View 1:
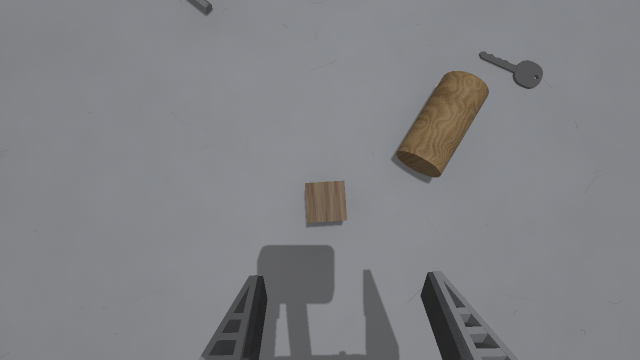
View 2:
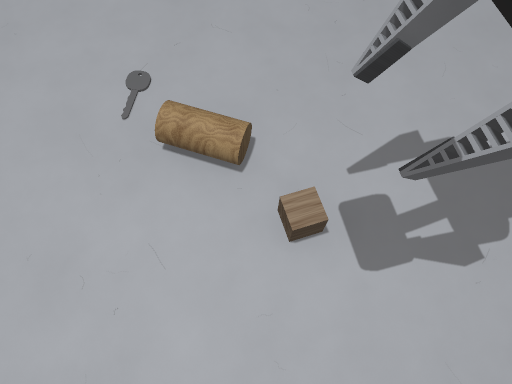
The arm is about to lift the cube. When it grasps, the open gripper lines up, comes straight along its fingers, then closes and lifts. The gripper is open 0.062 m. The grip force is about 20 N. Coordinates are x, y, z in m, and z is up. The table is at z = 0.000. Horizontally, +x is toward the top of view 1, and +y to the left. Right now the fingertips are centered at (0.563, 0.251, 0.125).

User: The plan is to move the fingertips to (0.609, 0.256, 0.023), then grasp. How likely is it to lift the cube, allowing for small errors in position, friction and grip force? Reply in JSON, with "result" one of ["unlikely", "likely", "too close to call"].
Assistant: {"result": "likely"}

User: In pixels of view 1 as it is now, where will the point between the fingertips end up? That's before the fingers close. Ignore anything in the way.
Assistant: (325, 187)

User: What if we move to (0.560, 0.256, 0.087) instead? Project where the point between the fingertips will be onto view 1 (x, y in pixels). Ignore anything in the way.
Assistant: (329, 271)

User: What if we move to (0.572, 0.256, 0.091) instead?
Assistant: (328, 249)

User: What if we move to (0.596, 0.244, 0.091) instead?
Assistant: (351, 203)
